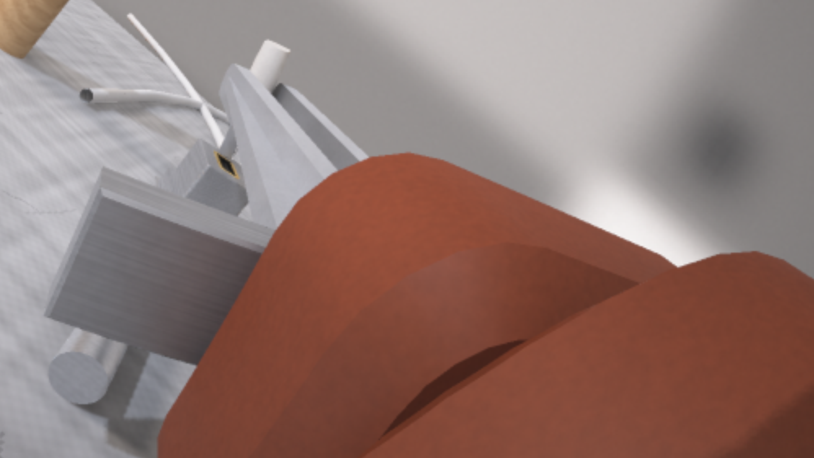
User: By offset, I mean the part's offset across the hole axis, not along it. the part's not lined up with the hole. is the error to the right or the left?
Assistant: to the left
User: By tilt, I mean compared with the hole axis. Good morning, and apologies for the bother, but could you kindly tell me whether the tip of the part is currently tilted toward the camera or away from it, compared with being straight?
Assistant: Away
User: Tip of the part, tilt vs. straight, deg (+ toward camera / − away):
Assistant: -5°
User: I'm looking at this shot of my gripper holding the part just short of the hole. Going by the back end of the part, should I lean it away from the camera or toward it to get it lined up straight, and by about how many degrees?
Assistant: Away from the camera, 5°
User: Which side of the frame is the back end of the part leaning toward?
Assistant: Left
